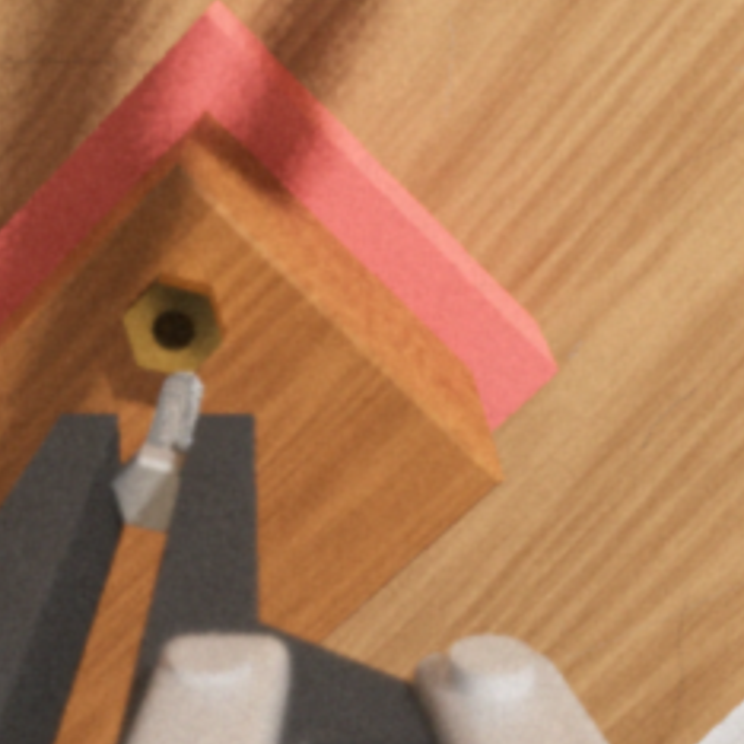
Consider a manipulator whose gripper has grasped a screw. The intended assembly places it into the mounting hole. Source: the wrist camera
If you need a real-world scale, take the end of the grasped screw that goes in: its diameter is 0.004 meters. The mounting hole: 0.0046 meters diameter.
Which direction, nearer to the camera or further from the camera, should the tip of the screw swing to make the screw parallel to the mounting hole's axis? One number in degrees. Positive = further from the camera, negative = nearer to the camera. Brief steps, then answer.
Tip at [183, 389]
20 mm back along its center line: [162, 461]
If it were straight, that would be at [162, 461]
The difference has a component of 0.0 px nearer to the camera
At about 10.55 px/mm, that's 0.0 / 10.55 = 0.0 mm
Its tail end leans asin(0.0 / 20) = 0° that way
Answer: 0

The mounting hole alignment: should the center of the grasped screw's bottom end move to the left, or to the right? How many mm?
left, 2.8 mm

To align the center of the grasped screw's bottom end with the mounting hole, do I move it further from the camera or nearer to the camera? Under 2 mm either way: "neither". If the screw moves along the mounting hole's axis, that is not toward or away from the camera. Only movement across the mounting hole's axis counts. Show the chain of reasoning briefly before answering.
Tip at [183, 389], mounting hole at [173, 330]
Gap along the axis ≈ 8.3 mm
Pushed straight in, it lands at [190, 364]
Its miss has a component of 26.8 px further from the camera
Scale that way ≈ 9.05 px/mm
Offset = 26.8 / 9.05 = 3.0 mm
Answer: nearer
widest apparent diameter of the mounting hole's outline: 44 px
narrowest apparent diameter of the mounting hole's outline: 41 px
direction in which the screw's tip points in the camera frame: [0.00, -0.35, 0.94]
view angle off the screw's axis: 19°
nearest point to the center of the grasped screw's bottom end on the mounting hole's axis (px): [165, 354]
